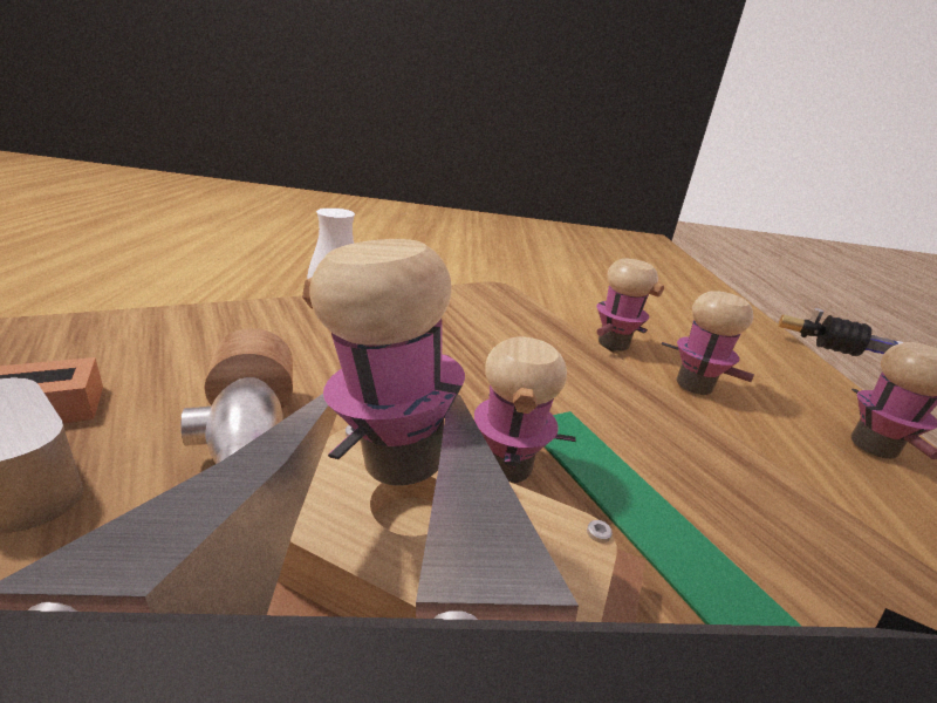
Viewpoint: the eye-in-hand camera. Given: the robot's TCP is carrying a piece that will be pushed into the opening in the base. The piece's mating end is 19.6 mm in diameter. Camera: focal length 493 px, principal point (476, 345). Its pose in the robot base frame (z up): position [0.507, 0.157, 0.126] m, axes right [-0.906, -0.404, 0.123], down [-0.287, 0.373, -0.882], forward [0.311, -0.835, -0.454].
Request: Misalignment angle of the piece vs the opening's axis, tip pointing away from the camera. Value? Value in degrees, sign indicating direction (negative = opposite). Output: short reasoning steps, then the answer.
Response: If it were straight, the piece would be seen about 49° from end-on
It's seen about 53° from end-on
Its tail end leans 53 - 49 = 4° away from the camera, so its tip points toward the camera
So: -4
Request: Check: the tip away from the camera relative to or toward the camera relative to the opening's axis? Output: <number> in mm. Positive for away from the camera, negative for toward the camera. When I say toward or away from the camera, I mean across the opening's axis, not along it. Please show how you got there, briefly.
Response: Tip at (406, 459), opening at (412, 502)
Gap along the axis ≈ 18.2 mm
Pushed straight in, it lands at (402, 514)
Its miss has a component of 12.6 px toward the camera
Scale that way ≈ 2.89 px/mm
Offset = 12.6 / 2.89 = 4.4 mm
So: -4.4
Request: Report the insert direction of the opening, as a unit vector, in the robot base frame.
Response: [0.00, 0.00, -1.00]
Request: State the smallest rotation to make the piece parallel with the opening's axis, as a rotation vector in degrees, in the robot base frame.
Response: [2, -10, 0]
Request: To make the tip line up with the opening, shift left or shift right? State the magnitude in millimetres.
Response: Right, 2.5 mm
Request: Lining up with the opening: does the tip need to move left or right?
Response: Right
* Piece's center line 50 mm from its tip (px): (377, 255)
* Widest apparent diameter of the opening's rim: 84 px
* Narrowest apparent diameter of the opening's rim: 62 px
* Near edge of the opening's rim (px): (410, 535)
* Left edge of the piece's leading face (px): (367, 462)
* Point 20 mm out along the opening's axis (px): (418, 442)
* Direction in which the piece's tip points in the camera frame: [0.05, 0.90, 0.42]
